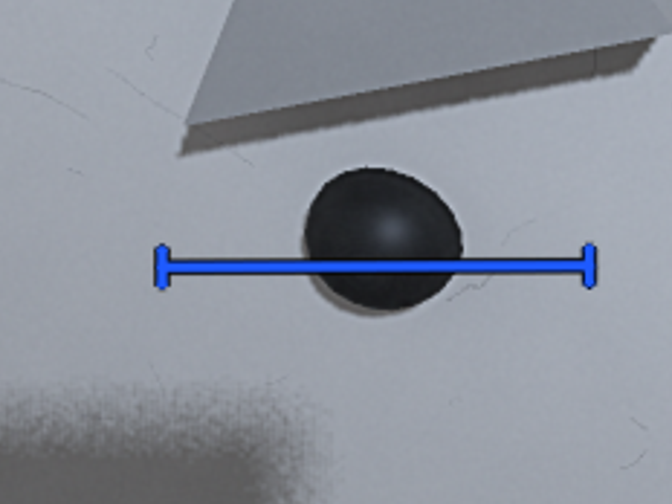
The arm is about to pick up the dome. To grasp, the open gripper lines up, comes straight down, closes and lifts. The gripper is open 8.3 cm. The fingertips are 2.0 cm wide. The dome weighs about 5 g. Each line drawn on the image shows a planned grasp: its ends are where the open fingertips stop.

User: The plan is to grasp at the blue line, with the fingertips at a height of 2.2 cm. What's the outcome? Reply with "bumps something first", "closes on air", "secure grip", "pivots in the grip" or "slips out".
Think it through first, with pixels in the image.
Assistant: Open fingertips: (162, 267) and (589, 265)
Way in: clear.
Between the pads: nothing. They close 0.6 cm short of it.
Answer: closes on air
